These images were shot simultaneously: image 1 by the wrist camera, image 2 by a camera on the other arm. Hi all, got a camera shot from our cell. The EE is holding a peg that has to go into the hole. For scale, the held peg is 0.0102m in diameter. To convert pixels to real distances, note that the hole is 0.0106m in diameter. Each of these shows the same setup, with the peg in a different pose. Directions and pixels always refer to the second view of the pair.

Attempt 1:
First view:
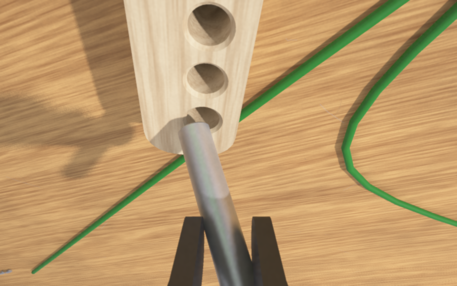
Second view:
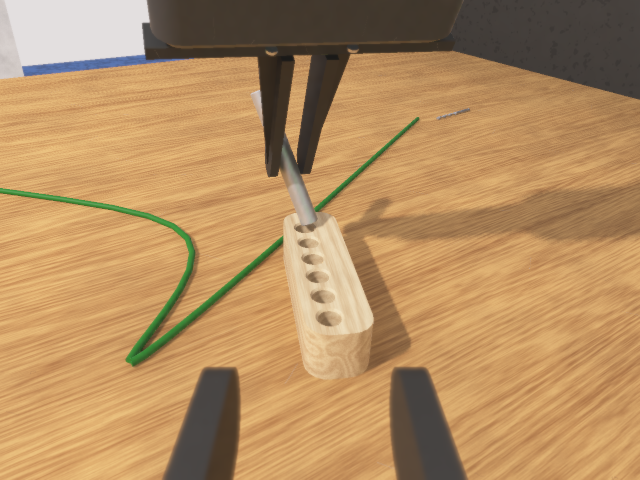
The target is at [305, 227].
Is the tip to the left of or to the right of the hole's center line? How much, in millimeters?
right, 2.7 mm
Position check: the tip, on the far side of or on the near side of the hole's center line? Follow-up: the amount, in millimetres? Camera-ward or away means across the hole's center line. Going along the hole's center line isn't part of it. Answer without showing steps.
far side, 2.0 mm
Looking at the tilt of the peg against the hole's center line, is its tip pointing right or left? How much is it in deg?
right, 21.9°
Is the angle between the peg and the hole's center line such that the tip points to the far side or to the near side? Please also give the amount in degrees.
near side, 14.6°
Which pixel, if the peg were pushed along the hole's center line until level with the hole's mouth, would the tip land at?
[309, 225]

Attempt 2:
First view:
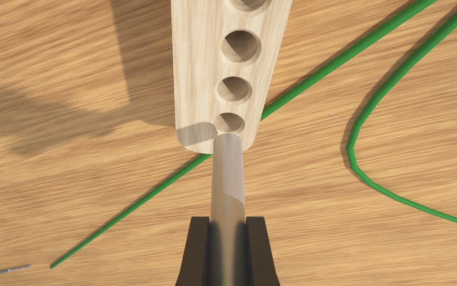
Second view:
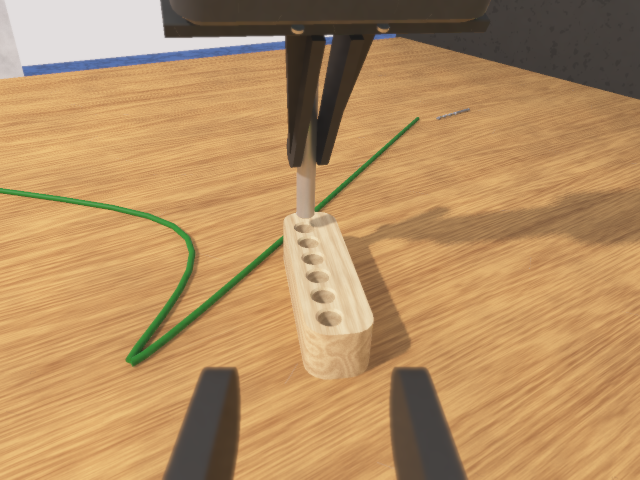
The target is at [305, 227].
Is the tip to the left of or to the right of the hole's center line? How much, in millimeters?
0.0 mm
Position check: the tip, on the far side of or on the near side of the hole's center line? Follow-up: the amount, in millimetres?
0.0 mm
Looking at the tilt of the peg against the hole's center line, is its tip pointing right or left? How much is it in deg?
0.0°
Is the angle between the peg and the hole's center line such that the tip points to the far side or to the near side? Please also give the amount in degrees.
0.0°
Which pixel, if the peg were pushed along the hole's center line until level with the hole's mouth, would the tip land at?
[305, 227]

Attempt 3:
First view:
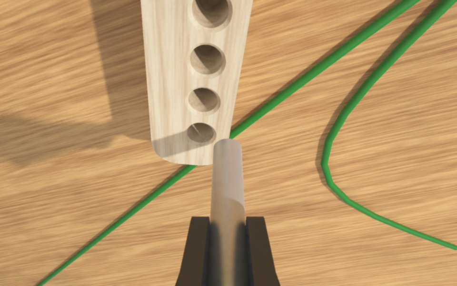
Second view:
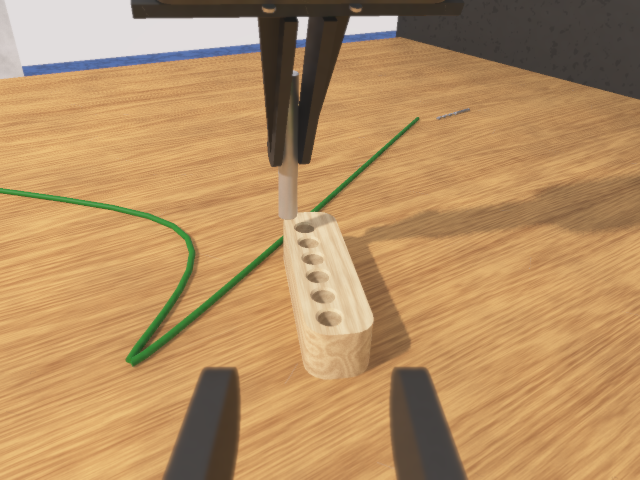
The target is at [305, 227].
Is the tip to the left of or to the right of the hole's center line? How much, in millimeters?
left, 9.7 mm
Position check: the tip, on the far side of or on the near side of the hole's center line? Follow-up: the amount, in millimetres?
near side, 5.7 mm
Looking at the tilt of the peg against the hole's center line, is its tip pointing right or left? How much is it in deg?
0.0°
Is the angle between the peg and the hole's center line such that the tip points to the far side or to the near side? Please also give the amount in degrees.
0.0°
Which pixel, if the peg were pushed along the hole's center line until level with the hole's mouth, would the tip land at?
[287, 232]

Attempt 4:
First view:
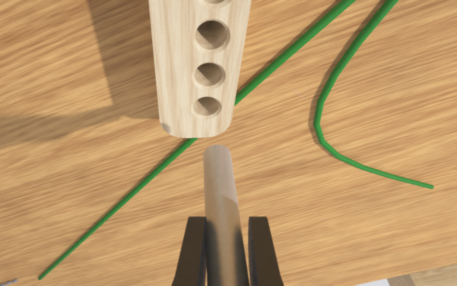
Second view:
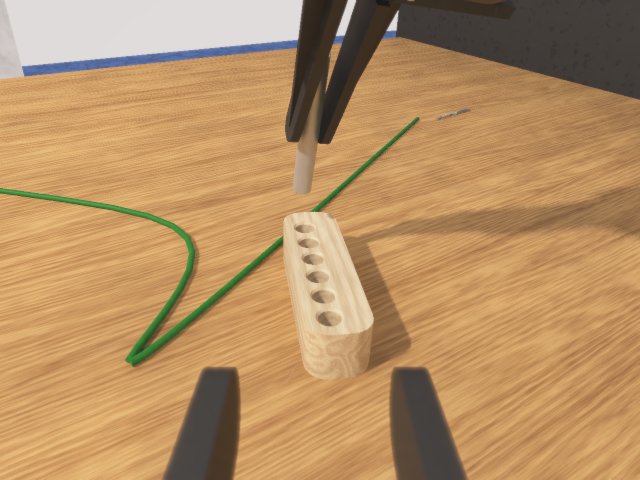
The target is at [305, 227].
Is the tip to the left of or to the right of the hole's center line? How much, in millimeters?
left, 2.3 mm
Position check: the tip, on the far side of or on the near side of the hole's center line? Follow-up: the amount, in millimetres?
far side, 1.4 mm
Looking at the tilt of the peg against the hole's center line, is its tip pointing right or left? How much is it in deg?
left, 5.3°
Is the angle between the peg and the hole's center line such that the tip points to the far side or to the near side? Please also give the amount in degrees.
far side, 10.7°
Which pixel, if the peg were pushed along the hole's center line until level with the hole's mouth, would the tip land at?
[301, 226]

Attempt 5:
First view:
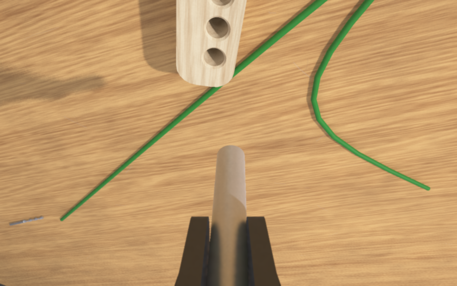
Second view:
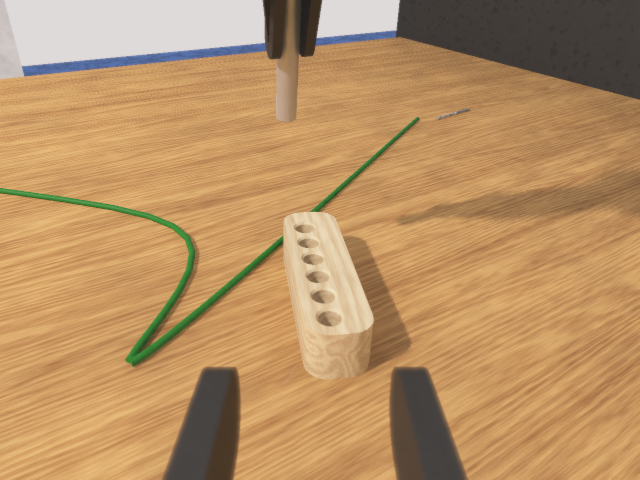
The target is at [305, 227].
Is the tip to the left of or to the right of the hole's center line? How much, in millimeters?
left, 10.7 mm
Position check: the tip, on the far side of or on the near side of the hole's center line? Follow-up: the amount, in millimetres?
near side, 2.6 mm
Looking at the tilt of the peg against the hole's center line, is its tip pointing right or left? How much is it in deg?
left, 1.7°
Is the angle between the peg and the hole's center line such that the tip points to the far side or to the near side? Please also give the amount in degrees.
far side, 10.3°
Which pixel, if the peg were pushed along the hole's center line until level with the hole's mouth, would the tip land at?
[286, 229]

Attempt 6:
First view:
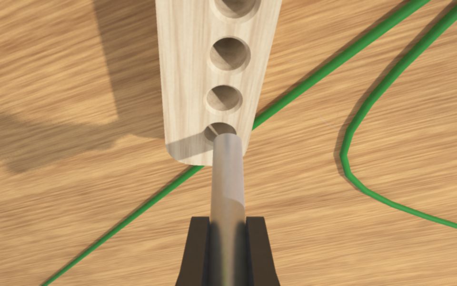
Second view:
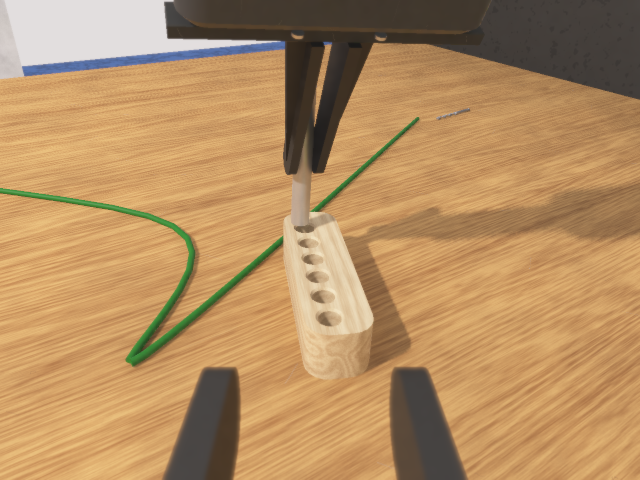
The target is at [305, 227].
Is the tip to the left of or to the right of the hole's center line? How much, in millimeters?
left, 3.0 mm
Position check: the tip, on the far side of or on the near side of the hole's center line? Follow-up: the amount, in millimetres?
near side, 0.8 mm
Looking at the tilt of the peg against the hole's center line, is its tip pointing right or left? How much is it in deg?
left, 1.6°
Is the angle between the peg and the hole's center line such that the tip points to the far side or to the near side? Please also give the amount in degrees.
near side, 2.6°
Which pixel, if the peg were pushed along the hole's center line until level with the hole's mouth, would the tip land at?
[299, 227]
